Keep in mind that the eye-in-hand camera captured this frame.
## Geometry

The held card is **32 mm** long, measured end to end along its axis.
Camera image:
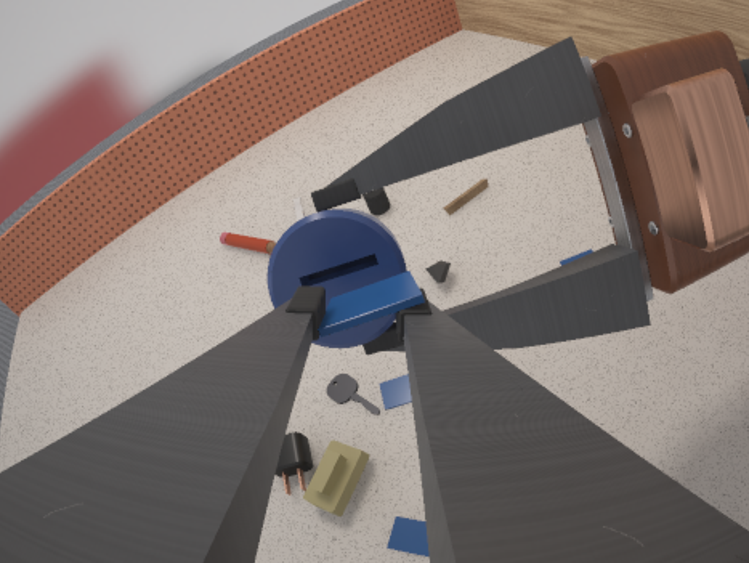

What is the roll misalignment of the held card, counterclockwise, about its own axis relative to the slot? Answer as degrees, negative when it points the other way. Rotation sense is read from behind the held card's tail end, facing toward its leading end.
2
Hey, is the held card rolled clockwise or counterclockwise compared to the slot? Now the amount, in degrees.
2 degrees counterclockwise
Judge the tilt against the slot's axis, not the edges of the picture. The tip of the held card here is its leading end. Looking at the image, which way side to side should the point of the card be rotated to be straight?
Right
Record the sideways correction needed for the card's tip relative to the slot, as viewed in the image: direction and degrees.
Right, 2°
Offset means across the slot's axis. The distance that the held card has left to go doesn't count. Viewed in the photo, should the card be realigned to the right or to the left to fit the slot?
Left
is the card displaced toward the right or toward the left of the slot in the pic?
toward the right
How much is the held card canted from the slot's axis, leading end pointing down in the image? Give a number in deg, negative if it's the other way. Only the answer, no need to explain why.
1
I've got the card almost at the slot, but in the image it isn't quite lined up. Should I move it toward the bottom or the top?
top
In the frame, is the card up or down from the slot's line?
It's down from the line in the frame.
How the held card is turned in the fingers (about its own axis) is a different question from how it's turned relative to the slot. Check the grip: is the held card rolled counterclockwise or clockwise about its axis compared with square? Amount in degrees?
21 degrees counterclockwise
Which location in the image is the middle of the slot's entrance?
(338, 271)
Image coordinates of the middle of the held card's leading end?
(371, 287)
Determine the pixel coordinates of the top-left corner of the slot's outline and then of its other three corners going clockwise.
(299, 277), (375, 253), (378, 264), (302, 288)
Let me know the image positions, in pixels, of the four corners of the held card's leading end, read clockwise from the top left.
(331, 297), (409, 270), (411, 277), (333, 304)
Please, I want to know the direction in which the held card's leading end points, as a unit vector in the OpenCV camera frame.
[-0.01, -0.02, 1.00]
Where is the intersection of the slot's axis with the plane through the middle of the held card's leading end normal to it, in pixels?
(334, 277)
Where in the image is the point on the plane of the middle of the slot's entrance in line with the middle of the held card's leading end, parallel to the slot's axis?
(372, 280)
